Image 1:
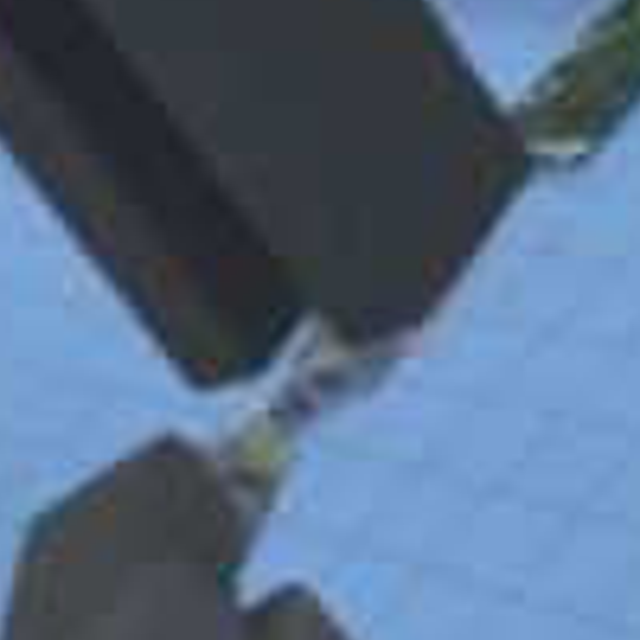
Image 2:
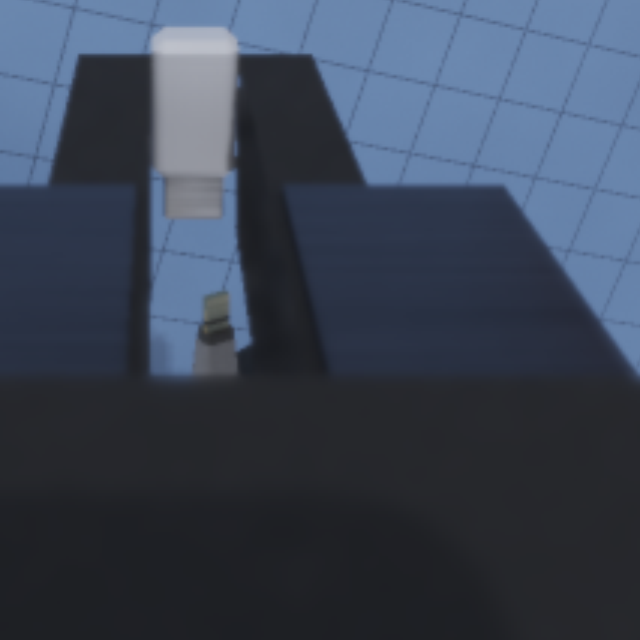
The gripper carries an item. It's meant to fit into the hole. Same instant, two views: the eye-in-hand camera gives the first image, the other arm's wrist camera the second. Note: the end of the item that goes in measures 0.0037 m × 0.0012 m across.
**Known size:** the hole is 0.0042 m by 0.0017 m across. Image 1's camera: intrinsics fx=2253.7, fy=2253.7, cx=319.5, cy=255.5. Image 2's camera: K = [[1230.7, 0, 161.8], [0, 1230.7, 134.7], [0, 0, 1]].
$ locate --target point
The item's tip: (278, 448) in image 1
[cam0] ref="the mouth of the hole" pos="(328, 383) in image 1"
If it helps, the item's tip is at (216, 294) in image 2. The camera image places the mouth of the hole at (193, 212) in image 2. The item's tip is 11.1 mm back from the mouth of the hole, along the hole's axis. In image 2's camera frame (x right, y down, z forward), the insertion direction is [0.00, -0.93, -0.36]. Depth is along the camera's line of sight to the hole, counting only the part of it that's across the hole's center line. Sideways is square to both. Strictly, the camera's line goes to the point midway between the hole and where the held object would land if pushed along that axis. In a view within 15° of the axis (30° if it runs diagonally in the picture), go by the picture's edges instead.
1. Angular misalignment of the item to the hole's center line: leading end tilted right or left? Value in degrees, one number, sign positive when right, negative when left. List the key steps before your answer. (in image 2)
Leading end at (216, 294)
10 mm back along its center line: (215, 360)
If it were straight, that would be at (215, 360)
The difference has a component of 0.4 px left
At about 7.45 px/mm, that's 0.4 / 7.45 = 0.1 mm
Its rear end leans asin(0.1 / 10) = 1° that way, so its leading end points right
Answer: 1

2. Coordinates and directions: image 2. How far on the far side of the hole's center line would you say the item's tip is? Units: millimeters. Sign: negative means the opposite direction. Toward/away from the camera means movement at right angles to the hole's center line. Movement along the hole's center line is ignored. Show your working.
Image 2: leading end at (216, 294), hole at (193, 212)
Image 1: leading end at (278, 448), hole at (328, 383)
Let g be the gap along the axis, d the offset away from image 2's camera, and s the offset to the right in image 2
s ≈ 3.2 mm
In image 2 it looks 10.8 mm out along the axis: 0.91 g - 0.41 d = 10.8
In image 1 it looks -0.3 mm across the axis (right is positive): 0.91 d + 0.41 s = -0.3
Solving: g = 11.1 mm, d = -1.8 mm
Answer: -1.8

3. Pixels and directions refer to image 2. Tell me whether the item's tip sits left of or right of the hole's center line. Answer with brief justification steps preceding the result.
Leading end at (216, 294), hole at (193, 212)
Gap along the axis ≈ 11.1 mm
Pushed straight in, it lands at (218, 217)
Its miss has a component of 25.0 px right
Scale that way ≈ 7.76 px/mm
Offset = 25.0 / 7.76 = 3.2 mm
Answer: Right

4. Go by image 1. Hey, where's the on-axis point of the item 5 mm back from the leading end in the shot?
(248, 492)

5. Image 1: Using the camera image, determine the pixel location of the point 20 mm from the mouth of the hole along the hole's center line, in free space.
(212, 549)

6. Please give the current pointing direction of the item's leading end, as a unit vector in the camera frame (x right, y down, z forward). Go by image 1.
[0.45, -0.62, 0.64]

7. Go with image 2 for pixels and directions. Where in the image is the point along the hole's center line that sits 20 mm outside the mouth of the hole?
(191, 346)

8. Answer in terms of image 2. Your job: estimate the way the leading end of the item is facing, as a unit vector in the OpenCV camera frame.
[0.00, -0.93, -0.36]

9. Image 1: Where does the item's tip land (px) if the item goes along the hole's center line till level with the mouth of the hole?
(341, 359)
